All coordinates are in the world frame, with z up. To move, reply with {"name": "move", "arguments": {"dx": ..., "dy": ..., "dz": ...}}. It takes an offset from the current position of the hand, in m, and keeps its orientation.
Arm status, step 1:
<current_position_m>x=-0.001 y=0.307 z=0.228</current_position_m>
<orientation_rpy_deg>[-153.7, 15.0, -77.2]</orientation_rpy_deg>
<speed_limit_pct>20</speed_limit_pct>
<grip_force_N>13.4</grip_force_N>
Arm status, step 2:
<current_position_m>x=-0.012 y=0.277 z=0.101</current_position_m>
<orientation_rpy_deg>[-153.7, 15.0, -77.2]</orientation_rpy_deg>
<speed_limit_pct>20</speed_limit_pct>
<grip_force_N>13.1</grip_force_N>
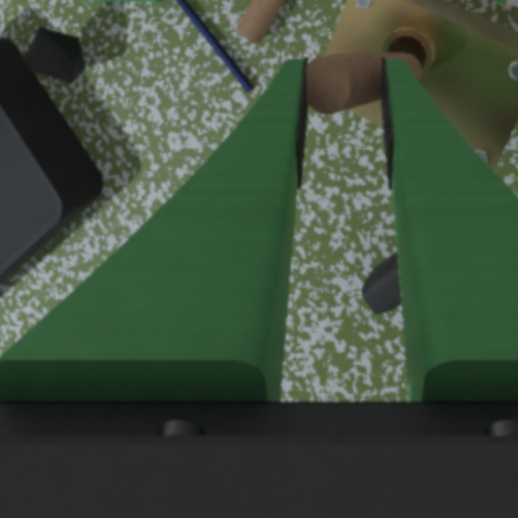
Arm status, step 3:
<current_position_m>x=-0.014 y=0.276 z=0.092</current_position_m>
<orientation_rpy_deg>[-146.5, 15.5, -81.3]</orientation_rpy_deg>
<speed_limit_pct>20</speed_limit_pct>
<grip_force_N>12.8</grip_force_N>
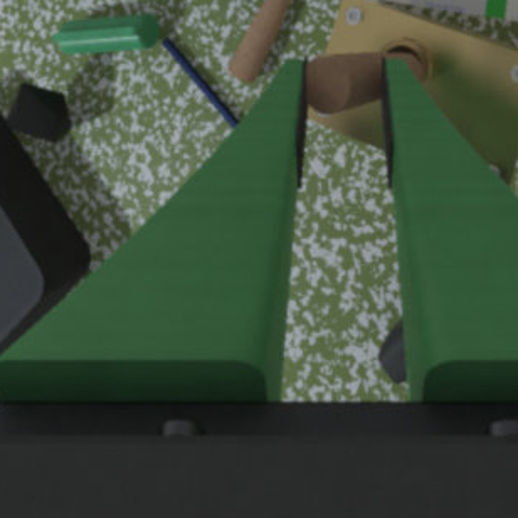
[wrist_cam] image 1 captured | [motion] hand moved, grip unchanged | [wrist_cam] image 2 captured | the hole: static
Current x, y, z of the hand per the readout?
x=-0.014 y=0.276 z=0.092
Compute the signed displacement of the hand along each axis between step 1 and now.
x=-0.013 y=-0.031 z=-0.136
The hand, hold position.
{"name": "move", "arguments": {"dx": 0.000, "dy": 0.000, "dz": 0.000}}
